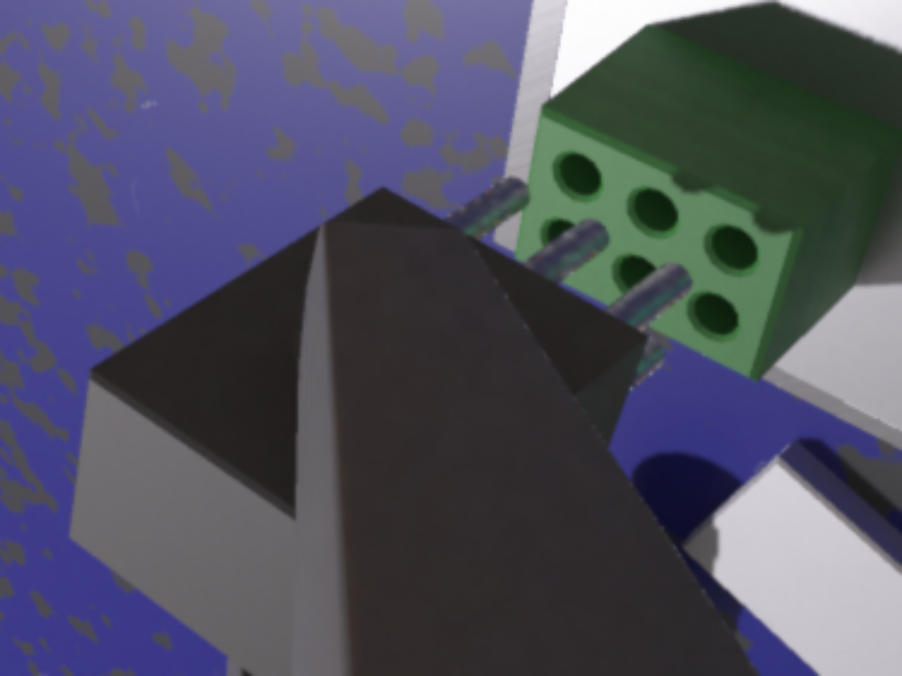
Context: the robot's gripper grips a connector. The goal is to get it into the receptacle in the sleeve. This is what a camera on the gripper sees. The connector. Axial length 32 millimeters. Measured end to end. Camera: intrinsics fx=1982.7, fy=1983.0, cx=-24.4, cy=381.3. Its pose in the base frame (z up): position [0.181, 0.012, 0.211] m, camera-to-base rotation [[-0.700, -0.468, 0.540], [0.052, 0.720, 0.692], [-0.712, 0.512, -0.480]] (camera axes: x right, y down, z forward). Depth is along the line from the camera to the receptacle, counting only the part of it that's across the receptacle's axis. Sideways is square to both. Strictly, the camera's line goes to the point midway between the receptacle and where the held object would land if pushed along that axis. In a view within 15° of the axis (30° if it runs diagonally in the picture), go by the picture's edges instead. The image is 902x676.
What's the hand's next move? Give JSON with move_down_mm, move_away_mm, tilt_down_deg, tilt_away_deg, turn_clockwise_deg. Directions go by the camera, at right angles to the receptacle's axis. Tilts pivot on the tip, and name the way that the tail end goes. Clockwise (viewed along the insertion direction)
{"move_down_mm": 1.3, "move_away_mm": 4.0, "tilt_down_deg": 3, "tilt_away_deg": 6, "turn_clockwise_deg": -3}
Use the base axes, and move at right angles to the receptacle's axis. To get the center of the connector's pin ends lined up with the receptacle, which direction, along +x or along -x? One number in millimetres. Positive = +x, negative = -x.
0.7
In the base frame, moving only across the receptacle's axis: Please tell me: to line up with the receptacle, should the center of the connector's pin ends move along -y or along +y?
+y
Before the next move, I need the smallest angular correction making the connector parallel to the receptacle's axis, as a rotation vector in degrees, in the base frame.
[-6, 0, 0]
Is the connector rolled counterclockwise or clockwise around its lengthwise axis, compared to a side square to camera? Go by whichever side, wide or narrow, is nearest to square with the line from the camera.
Counterclockwise
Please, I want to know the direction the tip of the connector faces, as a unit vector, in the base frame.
[0.00, 0.11, -0.99]
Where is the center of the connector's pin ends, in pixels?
[581, 271]
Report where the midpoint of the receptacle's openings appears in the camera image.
[645, 246]
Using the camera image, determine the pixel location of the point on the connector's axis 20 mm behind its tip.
[361, 432]
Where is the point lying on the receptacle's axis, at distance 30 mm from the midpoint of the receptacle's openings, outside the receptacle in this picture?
[326, 523]
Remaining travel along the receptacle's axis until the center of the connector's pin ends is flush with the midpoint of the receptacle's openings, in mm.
9.0 mm
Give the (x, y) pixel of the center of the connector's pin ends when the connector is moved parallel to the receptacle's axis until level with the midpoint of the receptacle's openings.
[669, 196]
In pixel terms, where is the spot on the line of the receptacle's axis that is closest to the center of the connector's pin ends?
[558, 321]
